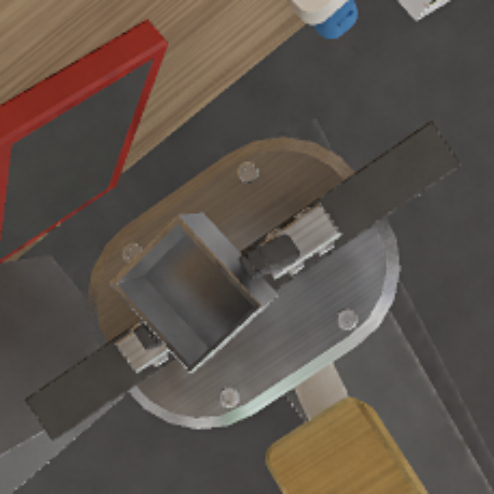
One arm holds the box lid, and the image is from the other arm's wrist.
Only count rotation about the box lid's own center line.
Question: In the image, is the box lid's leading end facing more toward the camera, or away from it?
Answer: Toward

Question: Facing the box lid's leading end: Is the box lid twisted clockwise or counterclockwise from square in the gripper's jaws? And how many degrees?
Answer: 9° counterclockwise

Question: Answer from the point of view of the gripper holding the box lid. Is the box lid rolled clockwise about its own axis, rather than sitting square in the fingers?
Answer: Yes
